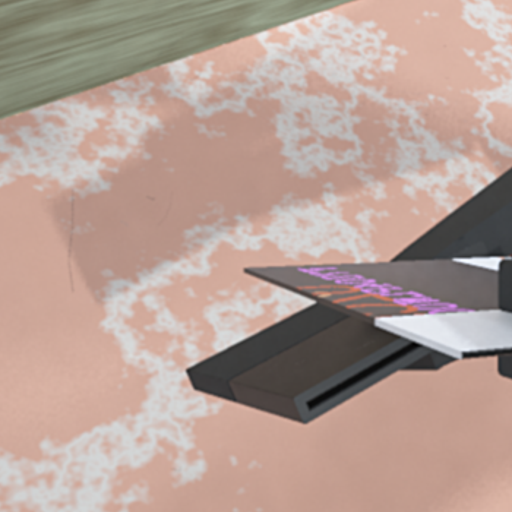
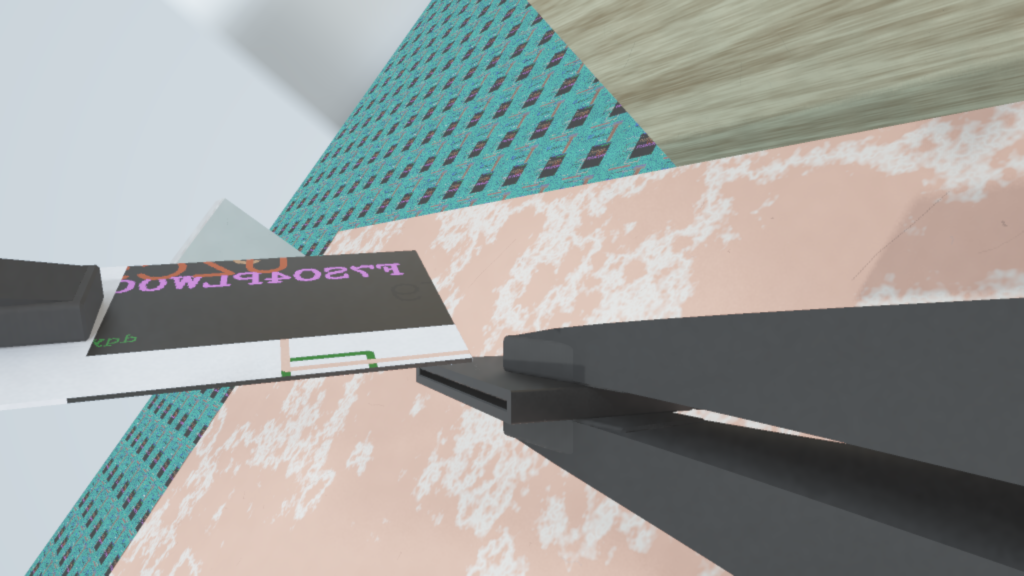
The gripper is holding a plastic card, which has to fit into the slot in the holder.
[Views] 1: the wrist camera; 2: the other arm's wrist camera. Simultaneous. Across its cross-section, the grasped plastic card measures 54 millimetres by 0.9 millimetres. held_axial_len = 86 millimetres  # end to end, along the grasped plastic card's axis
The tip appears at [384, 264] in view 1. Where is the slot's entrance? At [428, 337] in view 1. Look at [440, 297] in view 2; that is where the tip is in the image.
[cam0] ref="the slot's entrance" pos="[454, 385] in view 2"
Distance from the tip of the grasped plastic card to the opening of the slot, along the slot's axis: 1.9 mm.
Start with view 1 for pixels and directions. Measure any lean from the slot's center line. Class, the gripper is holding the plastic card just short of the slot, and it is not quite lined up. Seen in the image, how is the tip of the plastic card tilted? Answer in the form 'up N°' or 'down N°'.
up 6°
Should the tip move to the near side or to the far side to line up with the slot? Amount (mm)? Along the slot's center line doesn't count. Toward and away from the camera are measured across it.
Far side, 11.7 mm
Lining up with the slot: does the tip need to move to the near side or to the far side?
Far side
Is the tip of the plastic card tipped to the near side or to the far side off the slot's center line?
Far side
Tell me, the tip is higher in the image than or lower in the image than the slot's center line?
Higher
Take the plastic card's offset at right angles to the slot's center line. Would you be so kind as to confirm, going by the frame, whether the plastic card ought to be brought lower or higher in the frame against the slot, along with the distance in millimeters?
Lower, 13.6 mm
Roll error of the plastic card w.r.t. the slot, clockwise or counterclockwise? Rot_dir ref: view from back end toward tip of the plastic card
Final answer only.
Clockwise
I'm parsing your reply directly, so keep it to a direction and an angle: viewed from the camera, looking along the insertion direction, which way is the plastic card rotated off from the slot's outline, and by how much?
clockwise 22°
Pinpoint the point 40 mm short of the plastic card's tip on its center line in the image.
[482, 290]
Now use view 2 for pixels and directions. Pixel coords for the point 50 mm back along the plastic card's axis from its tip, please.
[171, 317]
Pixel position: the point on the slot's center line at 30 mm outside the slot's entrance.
[298, 394]
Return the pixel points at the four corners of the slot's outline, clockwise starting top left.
[419, 368], [504, 400], [504, 409], [419, 374]
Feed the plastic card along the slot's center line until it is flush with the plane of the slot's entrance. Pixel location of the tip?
[449, 297]
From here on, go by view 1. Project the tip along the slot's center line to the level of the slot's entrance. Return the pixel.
[379, 264]
